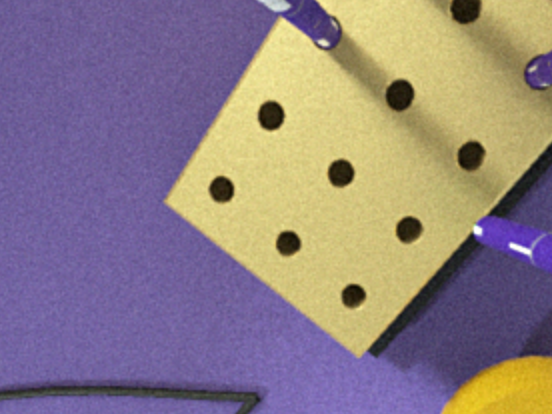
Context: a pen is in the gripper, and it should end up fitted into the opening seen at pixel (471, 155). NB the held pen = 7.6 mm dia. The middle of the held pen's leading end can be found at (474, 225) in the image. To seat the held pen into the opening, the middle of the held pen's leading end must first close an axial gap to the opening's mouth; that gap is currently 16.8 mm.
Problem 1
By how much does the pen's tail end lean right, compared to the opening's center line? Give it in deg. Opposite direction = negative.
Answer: 11
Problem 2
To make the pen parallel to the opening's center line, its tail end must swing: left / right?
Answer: left
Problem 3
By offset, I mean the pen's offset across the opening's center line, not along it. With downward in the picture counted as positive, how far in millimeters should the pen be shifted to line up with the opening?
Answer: -18 mm
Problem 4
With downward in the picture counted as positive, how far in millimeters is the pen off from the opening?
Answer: +18 mm
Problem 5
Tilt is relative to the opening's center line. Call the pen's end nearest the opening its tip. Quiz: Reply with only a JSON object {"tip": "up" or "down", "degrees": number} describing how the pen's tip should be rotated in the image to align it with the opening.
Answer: {"tip": "up", "degrees": 3}
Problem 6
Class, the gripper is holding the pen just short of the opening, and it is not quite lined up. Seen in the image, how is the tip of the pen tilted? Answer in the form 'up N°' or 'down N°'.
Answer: down 3°
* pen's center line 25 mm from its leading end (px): (502, 235)
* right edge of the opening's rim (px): (486, 156)
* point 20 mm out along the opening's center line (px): (476, 159)
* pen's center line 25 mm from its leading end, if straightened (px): (481, 239)
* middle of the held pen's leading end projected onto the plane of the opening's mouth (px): (471, 217)
